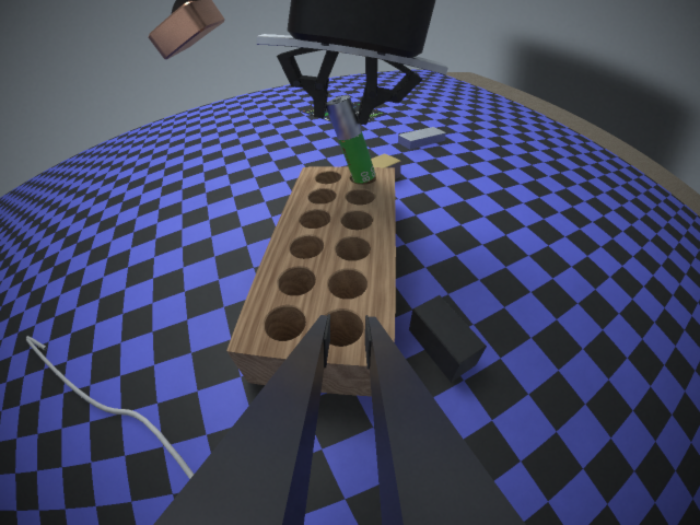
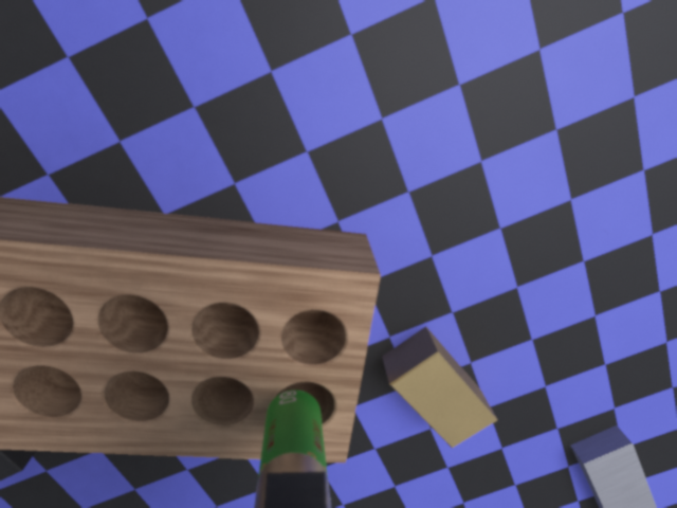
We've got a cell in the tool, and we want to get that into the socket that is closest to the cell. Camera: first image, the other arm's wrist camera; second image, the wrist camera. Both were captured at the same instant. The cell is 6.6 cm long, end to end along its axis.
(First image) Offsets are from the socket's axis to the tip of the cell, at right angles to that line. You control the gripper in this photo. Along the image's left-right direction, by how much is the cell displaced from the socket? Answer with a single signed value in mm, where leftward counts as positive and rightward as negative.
-1 mm
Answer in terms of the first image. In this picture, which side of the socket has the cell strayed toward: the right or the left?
It has strayed toward the right.
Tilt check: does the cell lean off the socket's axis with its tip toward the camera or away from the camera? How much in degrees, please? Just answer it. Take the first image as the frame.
1° toward
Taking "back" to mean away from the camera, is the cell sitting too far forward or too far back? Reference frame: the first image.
too far forward
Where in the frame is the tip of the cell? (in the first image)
[364, 177]
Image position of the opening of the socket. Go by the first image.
[363, 177]
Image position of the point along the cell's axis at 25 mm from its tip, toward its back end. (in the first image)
[354, 149]
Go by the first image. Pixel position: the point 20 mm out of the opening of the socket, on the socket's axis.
[362, 154]
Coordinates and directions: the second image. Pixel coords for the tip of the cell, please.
[293, 415]
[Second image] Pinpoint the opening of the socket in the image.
[304, 407]
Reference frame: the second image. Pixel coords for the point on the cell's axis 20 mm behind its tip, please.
[293, 448]
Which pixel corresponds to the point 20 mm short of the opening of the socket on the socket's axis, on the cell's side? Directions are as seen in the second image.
[304, 454]
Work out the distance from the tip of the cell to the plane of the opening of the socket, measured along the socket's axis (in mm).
2
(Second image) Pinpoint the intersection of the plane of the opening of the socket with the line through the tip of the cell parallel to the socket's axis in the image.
[293, 410]
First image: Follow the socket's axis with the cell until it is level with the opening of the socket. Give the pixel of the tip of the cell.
[364, 179]
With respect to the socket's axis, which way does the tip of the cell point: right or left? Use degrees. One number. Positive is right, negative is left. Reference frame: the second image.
-1
